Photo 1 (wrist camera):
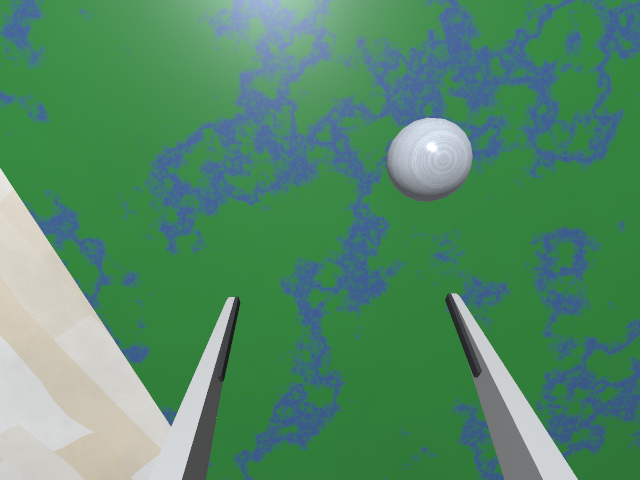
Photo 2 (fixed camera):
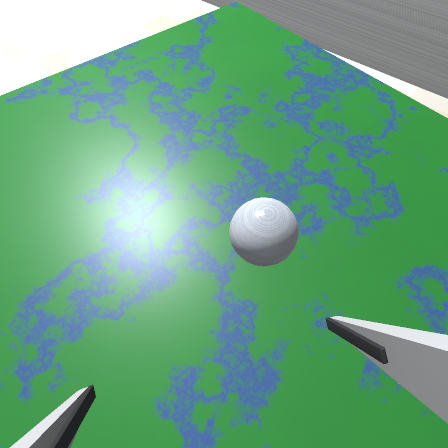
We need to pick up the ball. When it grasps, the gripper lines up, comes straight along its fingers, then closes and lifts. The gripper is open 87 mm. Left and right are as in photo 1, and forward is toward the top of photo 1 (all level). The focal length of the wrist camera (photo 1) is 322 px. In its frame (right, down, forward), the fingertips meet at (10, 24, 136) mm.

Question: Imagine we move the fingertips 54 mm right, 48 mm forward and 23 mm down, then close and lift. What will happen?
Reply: It slips out as the fingers close.
